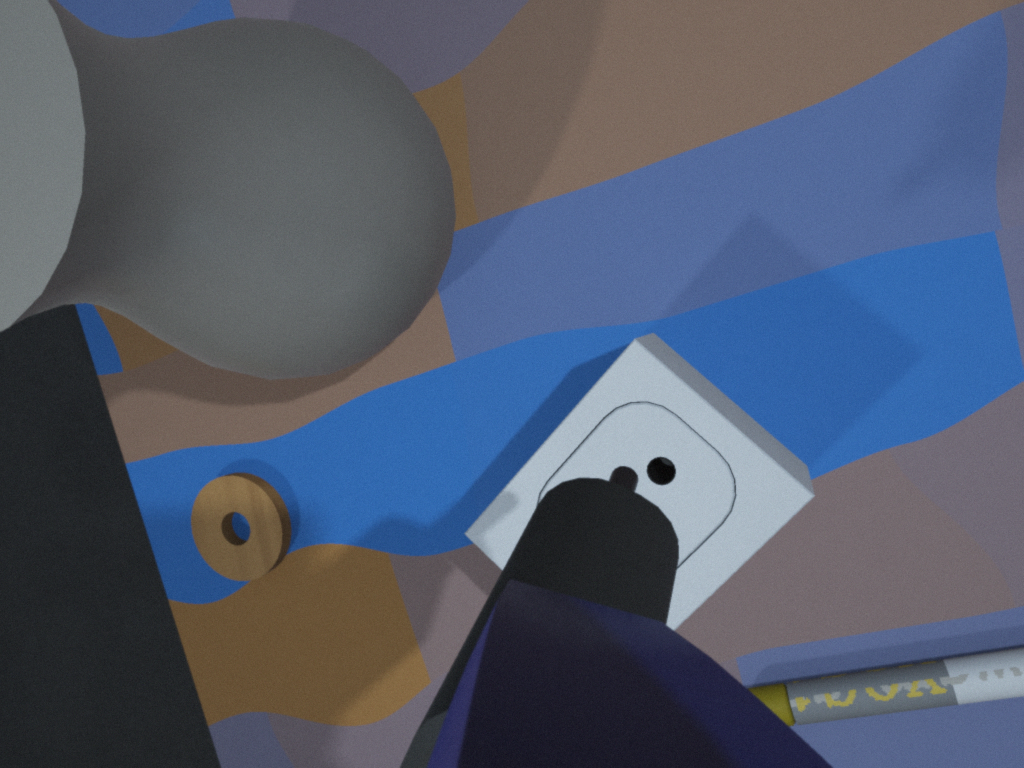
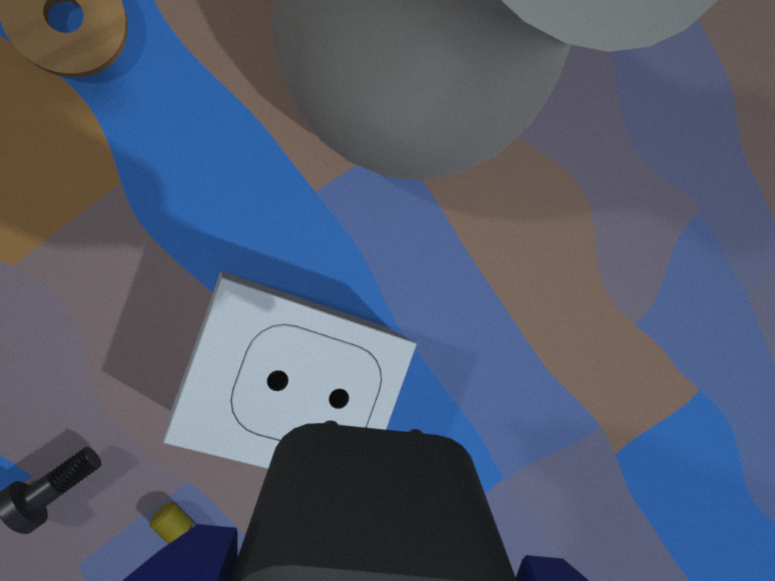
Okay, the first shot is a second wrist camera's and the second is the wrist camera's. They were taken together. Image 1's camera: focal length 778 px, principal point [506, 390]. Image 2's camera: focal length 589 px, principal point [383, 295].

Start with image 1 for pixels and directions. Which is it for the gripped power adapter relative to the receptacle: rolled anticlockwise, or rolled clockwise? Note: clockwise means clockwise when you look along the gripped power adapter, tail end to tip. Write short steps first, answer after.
Across its tip, its midline runs from [589, 515] to [612, 527]
Matched to the receptacle, that would run from [591, 513] to [611, 529]
So it's rolled about 14° anticlockwise
Answer: Anticlockwise

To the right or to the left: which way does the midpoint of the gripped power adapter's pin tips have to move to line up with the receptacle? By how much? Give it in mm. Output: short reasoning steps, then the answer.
Tip at [601, 521], receptacle at [631, 501]
Gap along the axis ≈ 43.0 mm
Pushed straight in, it lands at [640, 467]
Its miss has a component of 8.2 px to the right
Scale that way ≈ 4.65 px/mm
Offset = 8.2 / 4.65 = 1.8 mm
Answer: 1.8 mm left

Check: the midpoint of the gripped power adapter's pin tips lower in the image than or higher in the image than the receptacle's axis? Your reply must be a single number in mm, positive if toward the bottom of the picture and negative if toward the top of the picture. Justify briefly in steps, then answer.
Tip at [601, 521], receptacle at [631, 501]
Gap along the axis ≈ 43.0 mm
Pushed straight in, it lands at [640, 467]
Its miss has a component of 35.0 px toward the top of the picture
Scale that way ≈ 4.53 px/mm
Offset = 35.0 / 4.53 = 7.7 mm
Answer: -7.7

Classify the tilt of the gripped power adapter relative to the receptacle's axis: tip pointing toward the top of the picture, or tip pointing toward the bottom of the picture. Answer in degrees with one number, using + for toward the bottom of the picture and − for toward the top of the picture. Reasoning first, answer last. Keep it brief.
Tip at [601, 521]
10 mm back along its center line: [588, 555]
If it were straight, that would be at [588, 539]
The difference has a component of 16.9 px toward the bottom of the picture
At about 6.42 px/mm, that's 16.9 / 6.42 = 2.6 mm
Its tail end leans asin(2.6 / 10) = 15° that way, so its tip points toward the top of the picture
Answer: -15

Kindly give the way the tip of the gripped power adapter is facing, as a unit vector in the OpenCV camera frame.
[0.30, -0.37, 0.88]

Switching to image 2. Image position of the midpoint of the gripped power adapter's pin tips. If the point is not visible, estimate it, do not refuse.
[372, 432]

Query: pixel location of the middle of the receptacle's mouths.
[308, 389]

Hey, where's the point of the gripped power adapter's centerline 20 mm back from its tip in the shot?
[373, 477]

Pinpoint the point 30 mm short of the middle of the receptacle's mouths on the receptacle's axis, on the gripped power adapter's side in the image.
[327, 421]

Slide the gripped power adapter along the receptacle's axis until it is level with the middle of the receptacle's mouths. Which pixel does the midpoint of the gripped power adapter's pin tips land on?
[335, 384]

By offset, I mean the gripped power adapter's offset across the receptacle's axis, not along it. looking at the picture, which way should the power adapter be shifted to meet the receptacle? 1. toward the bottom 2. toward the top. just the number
1

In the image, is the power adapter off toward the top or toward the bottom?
Top
